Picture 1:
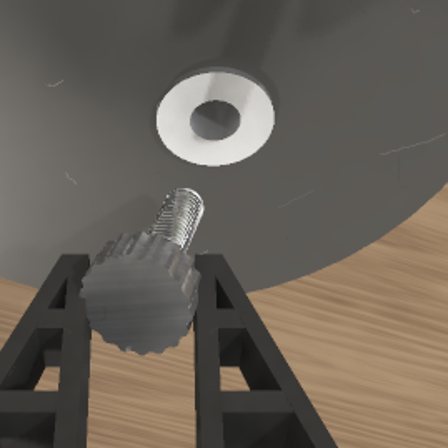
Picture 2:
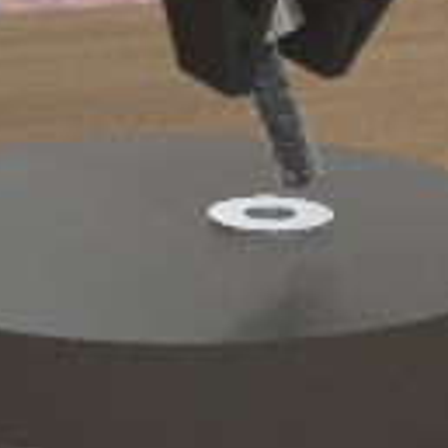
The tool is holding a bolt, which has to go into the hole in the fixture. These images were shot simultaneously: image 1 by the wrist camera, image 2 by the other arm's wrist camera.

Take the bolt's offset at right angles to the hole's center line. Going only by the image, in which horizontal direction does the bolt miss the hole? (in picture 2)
Rightward

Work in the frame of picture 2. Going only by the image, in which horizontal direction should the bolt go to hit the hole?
Leftward

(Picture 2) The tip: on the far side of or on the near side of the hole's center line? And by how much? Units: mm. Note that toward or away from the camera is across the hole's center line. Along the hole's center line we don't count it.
Near side, 10 mm

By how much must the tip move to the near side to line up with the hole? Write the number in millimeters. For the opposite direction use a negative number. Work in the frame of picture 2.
-10

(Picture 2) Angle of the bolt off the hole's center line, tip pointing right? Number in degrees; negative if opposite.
21
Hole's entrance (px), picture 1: (215, 120)
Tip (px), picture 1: (185, 204)
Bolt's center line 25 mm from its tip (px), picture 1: (138, 299)
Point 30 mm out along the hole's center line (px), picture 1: (227, 272)
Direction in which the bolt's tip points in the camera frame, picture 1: [0.26, -0.39, 0.89]
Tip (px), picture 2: (302, 183)
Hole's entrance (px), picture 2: (270, 212)
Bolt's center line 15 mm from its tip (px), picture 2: (266, 79)
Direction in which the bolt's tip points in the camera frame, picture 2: [0.37, 0.89, 0.28]
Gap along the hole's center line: 7 mm
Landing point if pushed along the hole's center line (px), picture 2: (300, 234)
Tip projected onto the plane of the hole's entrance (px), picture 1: (184, 173)
